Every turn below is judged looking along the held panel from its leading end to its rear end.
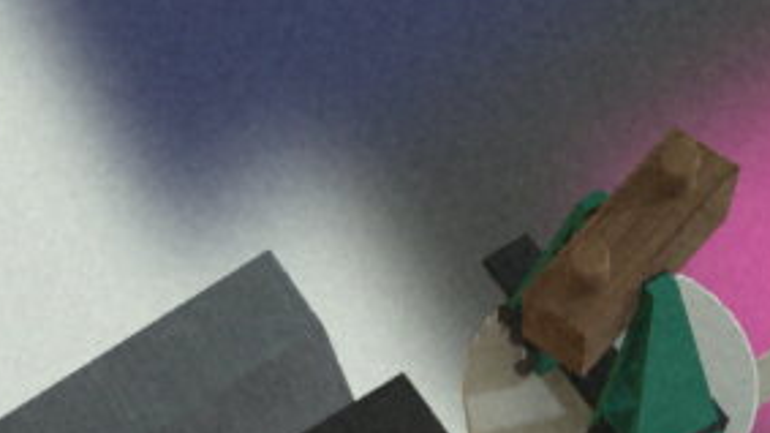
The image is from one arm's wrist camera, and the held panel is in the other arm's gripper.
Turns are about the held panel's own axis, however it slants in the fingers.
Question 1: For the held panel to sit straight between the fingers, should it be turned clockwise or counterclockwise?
clockwise
